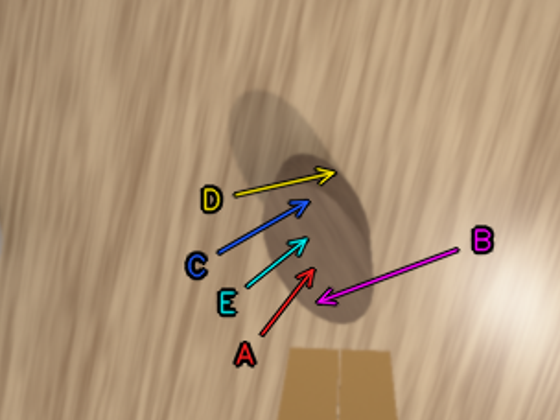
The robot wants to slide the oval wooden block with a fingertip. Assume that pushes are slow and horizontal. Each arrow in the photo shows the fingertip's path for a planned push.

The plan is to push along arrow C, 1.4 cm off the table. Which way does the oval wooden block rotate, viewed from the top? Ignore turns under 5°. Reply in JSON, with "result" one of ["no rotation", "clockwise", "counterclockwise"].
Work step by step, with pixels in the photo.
The push goes from [219, 252] to [307, 201].
In the photo, it goes mostly right.
The center of mass is at [321, 233]. Projected to the push's height, it's at [322, 226].
The push's line passes above the center of mass.
Pushing right, above the center of mass, turns it clockwise.
Answer: {"result": "clockwise"}
